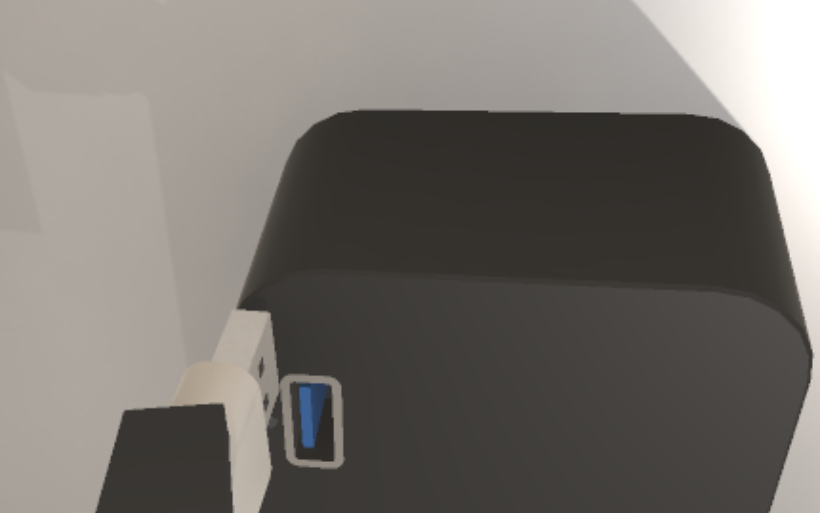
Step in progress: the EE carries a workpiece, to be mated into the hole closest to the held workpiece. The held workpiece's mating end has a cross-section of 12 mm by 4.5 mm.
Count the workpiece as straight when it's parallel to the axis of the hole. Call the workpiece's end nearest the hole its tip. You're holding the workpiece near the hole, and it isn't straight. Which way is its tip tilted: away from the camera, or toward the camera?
toward
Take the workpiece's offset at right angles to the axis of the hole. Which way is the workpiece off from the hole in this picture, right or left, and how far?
Left, 8.6 mm
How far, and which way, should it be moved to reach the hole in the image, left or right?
8.6 mm right
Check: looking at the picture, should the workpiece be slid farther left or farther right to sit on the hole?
Farther right
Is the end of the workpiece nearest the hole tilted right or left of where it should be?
right
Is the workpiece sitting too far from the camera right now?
No
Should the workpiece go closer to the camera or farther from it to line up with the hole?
Farther
